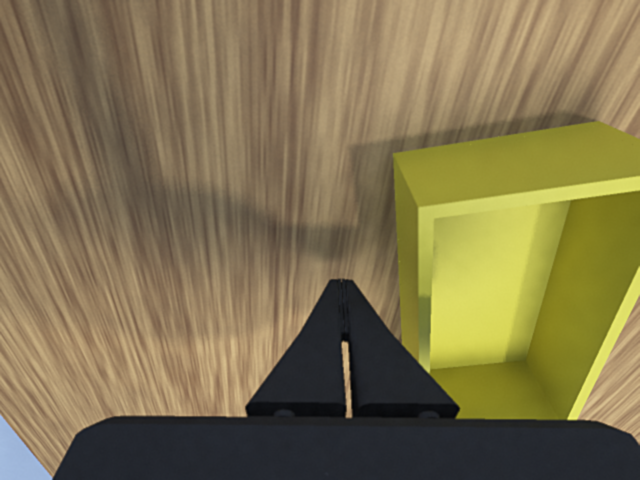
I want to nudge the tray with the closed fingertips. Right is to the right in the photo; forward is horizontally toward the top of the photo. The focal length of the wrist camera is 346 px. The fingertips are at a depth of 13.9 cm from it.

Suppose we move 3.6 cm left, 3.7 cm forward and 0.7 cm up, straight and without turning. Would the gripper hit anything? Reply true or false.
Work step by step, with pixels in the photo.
Path of the gripper's tip: (340, 283) to (234, 212)
Height above the table: 1.1 cm to 1.8 cm
Nothing is in the way.
Answer: false

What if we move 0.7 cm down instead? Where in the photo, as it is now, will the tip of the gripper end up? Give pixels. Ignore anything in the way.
(340, 272)
